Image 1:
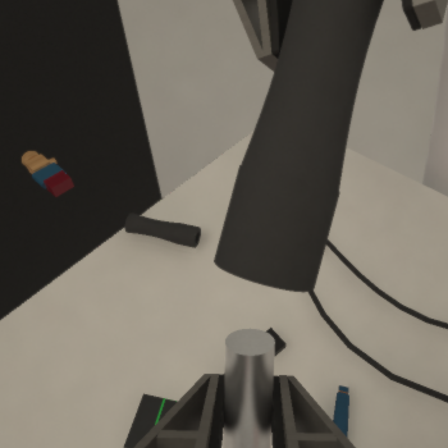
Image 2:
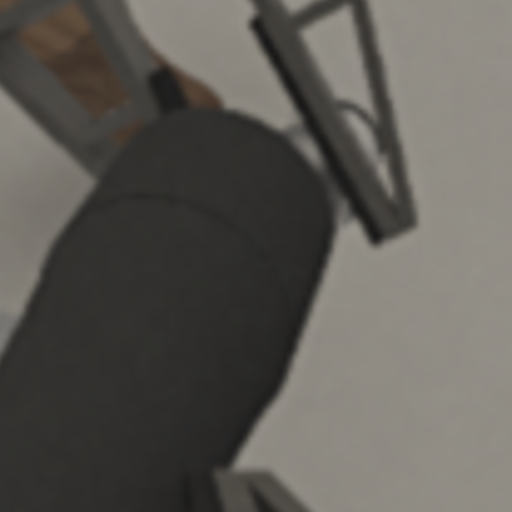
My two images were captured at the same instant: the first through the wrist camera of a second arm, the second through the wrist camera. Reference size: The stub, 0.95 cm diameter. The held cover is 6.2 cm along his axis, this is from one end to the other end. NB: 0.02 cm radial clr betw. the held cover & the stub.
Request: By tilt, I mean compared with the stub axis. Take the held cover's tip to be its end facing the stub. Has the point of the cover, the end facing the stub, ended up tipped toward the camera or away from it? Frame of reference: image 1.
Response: Toward the camera

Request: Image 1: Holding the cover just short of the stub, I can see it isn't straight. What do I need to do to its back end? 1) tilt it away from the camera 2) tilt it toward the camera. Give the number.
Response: 2

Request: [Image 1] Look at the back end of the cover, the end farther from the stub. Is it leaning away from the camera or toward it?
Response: Away

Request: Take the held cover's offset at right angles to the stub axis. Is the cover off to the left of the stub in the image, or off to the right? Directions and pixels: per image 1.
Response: It's off to the right.

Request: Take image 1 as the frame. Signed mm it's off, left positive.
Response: -2 mm

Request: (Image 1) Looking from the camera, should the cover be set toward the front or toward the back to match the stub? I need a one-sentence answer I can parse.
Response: It should be set toward the back.

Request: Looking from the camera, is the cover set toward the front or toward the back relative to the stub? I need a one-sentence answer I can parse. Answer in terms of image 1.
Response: It is set toward the front.

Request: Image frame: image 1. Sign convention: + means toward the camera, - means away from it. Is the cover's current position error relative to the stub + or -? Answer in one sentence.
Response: The error is +.

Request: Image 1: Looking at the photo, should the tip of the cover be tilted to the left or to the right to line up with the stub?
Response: To the right.
